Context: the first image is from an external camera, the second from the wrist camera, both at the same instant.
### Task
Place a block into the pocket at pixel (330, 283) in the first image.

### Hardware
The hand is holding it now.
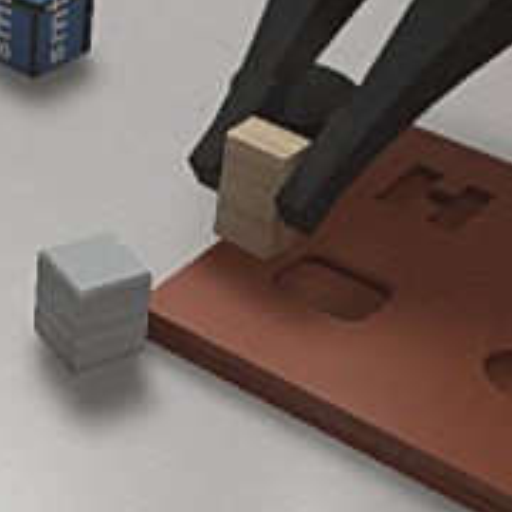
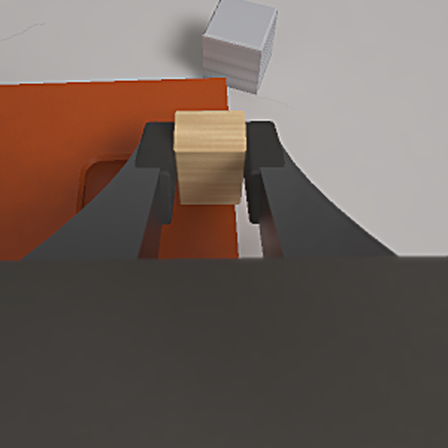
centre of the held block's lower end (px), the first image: [252, 238]
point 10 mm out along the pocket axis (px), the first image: [338, 247]
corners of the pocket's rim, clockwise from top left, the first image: [264, 280], [307, 245], [397, 287], [355, 324]
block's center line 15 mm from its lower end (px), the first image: [261, 183]
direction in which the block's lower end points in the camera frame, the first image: [-0.01, 0.79, 0.61]
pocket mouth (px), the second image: [127, 188]
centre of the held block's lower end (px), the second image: [210, 185]
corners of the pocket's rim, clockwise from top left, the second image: [85, 159], [172, 155], [171, 219], [78, 223]
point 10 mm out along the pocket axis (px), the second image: [122, 170]
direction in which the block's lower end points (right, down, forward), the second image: [-0.01, 0.59, 0.81]
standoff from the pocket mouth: 1.5 mm
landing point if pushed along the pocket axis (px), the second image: [210, 188]
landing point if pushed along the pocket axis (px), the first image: [251, 243]

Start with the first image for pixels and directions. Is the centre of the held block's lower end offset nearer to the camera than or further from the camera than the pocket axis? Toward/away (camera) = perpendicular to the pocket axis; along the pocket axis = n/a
further

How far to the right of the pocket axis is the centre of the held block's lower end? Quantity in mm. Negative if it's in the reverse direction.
-19.0

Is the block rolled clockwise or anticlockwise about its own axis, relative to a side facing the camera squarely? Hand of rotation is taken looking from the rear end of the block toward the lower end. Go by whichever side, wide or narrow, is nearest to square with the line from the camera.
clockwise
